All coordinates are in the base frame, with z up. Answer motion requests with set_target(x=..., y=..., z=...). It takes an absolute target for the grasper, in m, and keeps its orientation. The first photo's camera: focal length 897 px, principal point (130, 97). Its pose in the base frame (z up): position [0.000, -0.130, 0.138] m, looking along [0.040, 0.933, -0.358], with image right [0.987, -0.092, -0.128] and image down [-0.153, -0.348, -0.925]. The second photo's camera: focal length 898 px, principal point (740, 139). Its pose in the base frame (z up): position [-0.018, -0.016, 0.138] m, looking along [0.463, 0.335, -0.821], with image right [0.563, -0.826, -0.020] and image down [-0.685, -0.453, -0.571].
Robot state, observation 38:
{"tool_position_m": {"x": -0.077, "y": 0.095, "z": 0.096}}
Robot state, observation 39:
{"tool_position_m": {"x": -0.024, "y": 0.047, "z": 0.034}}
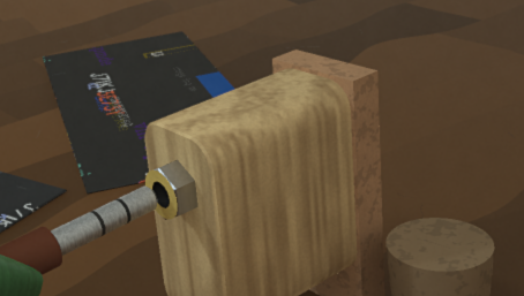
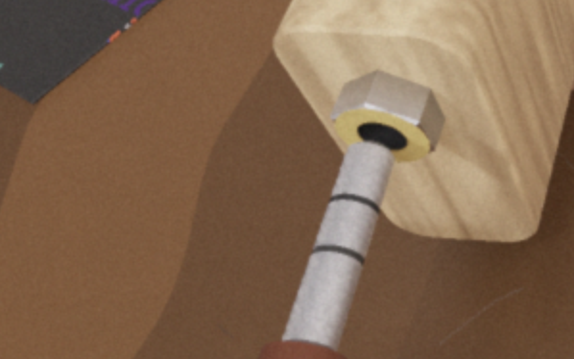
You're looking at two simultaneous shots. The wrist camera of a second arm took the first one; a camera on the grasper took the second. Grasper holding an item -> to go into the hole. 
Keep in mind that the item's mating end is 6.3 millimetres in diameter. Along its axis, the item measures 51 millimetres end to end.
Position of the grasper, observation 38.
{"x": -0.077, "y": 0.095, "z": 0.096}
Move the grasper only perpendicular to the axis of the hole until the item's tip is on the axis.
set_target(x=-0.024, y=0.047, z=0.034)
